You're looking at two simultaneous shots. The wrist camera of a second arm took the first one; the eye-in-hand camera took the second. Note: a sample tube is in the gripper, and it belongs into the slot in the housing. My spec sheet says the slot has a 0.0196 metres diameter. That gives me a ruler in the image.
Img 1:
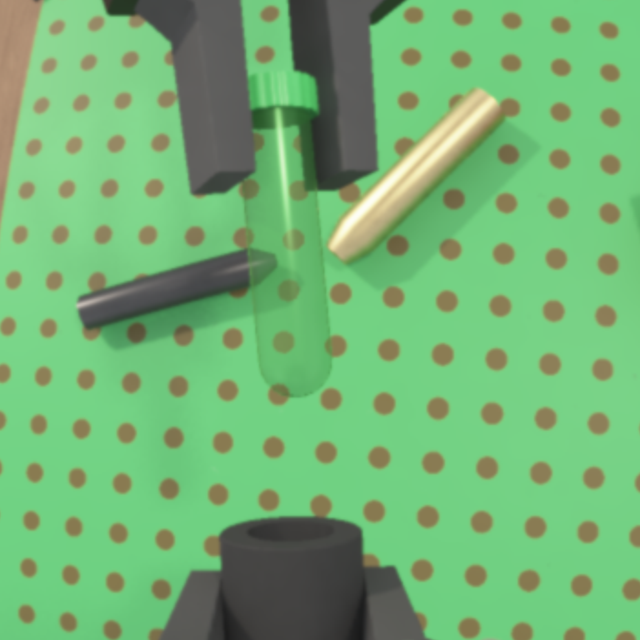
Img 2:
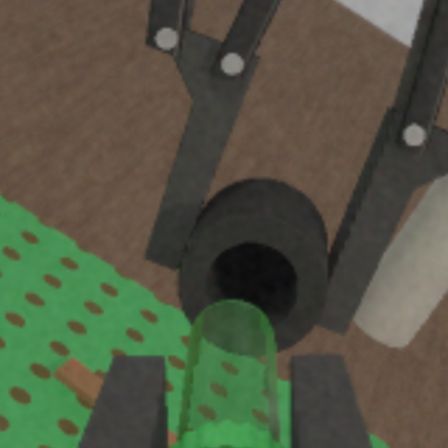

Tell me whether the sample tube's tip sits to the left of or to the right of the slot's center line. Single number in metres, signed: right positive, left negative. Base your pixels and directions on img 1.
0.002
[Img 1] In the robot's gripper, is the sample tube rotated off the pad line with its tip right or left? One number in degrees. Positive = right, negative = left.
0
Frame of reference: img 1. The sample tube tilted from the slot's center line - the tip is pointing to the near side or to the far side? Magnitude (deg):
0 degrees
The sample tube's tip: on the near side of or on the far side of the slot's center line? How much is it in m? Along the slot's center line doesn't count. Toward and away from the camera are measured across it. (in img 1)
0.001 m to the near side
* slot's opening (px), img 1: [291, 530]
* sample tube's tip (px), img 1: [298, 396]
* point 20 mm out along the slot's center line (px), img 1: [288, 440]
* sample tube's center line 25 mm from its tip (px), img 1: [288, 280]
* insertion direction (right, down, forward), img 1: [0.02, 0.99, 0.12]
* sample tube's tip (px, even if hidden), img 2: [232, 327]
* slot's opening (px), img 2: [252, 287]
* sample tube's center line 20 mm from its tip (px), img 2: [230, 369]
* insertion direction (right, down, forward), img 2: [0.08, -0.25, 0.96]
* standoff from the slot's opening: 0.029 m
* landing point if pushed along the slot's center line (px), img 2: [242, 279]
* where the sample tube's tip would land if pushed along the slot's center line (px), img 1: [302, 531]
